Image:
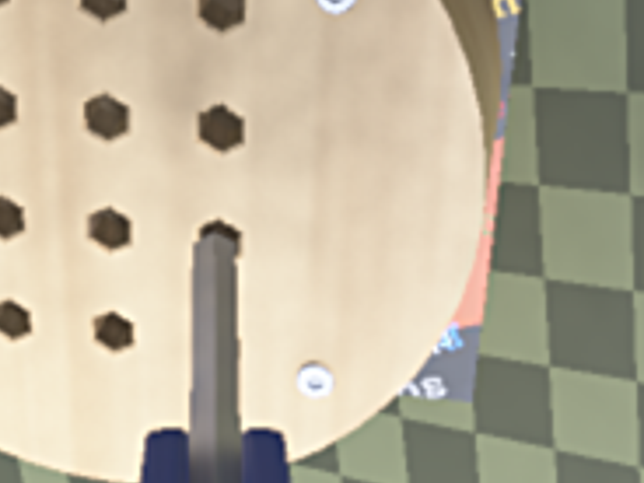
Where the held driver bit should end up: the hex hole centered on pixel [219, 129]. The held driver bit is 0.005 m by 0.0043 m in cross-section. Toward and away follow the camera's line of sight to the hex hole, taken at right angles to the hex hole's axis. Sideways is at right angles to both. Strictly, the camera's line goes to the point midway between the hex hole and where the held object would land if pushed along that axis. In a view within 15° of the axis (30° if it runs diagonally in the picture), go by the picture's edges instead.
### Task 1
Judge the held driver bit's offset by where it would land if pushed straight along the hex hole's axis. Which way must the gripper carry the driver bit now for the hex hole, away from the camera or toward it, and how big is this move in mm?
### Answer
Toward the camera, 4.5 mm.

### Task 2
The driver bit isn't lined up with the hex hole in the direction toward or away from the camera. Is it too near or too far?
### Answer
Too far

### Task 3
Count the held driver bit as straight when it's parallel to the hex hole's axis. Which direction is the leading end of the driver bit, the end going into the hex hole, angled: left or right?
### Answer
left

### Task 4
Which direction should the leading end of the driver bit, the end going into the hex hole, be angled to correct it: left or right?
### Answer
right

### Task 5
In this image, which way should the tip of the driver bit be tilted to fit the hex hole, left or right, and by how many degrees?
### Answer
Right, 13 degrees

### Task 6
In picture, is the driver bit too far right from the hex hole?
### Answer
Yes
